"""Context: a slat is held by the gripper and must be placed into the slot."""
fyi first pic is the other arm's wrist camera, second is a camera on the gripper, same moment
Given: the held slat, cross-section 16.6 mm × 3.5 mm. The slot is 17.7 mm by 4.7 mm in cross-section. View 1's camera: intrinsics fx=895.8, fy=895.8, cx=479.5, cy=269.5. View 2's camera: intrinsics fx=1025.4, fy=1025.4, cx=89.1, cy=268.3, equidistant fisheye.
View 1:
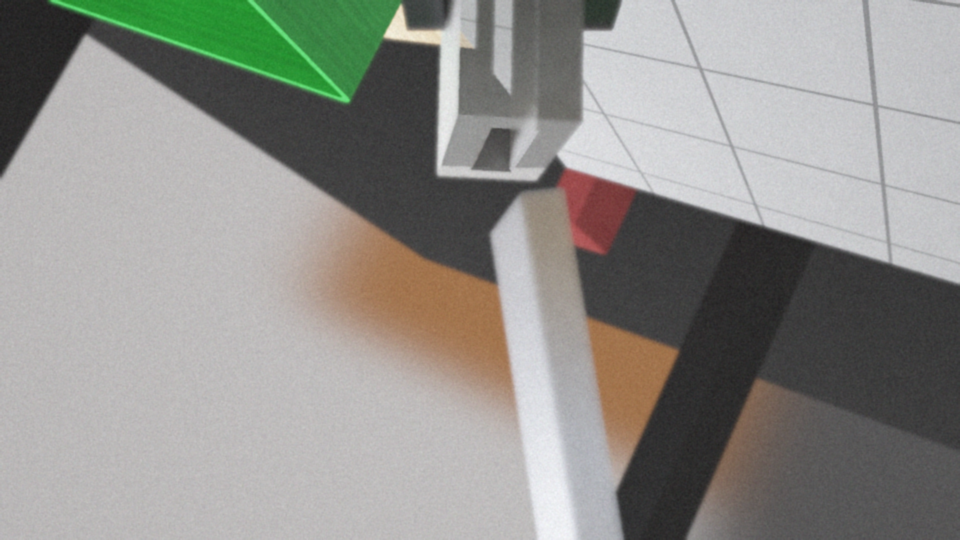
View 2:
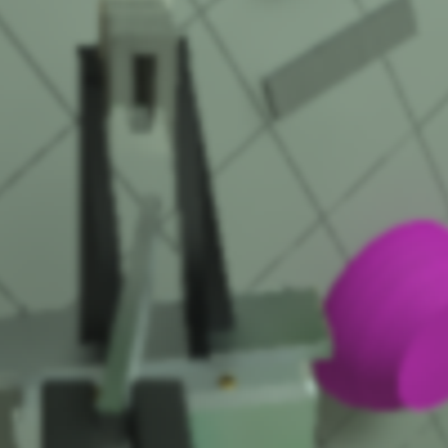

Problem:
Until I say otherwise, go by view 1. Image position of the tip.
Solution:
[523, 211]

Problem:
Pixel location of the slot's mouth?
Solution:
[501, 151]

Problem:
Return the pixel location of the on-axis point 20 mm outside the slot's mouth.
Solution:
[498, 324]

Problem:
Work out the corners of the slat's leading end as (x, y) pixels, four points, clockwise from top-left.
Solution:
[519, 192], [563, 187], [526, 226], [490, 231]

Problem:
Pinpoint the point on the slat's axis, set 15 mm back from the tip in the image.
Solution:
[551, 382]

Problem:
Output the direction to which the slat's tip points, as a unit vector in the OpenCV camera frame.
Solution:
[-0.15, -0.98, 0.12]

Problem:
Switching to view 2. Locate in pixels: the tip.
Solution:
[150, 228]

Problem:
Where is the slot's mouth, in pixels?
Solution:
[143, 95]

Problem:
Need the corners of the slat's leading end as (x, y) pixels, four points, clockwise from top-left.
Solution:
[143, 191], [161, 193], [156, 264], [139, 262]

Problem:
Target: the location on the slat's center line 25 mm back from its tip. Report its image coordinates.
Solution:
[137, 296]

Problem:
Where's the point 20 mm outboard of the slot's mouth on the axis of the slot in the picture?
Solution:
[151, 136]

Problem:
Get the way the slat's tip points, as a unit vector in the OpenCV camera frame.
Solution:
[0.14, -0.52, 0.84]

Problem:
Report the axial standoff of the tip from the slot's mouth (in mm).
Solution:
12.0

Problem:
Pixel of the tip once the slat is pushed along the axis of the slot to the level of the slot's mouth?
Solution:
[145, 201]

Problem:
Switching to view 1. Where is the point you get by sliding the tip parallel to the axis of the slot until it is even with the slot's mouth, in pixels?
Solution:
[525, 79]

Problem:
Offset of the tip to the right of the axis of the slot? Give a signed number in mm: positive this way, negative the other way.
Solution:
2.3

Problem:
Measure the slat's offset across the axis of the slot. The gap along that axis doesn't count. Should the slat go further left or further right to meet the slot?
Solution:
left

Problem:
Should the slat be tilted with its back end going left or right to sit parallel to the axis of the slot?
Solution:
left

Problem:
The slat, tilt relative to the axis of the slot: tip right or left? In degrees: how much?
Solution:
10° left

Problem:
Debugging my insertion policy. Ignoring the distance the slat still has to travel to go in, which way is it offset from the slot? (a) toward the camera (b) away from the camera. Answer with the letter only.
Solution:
a

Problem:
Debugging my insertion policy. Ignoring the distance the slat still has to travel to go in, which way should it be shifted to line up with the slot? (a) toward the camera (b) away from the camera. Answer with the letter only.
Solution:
b

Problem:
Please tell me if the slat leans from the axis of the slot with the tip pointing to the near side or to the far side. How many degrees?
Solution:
1° to the near side

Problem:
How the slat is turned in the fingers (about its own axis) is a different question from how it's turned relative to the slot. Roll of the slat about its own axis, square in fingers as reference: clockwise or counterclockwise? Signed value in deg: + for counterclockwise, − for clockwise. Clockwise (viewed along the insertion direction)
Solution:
0

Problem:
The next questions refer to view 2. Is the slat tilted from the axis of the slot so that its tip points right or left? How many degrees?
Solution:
10° right

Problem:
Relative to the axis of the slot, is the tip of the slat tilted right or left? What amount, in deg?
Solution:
10° right
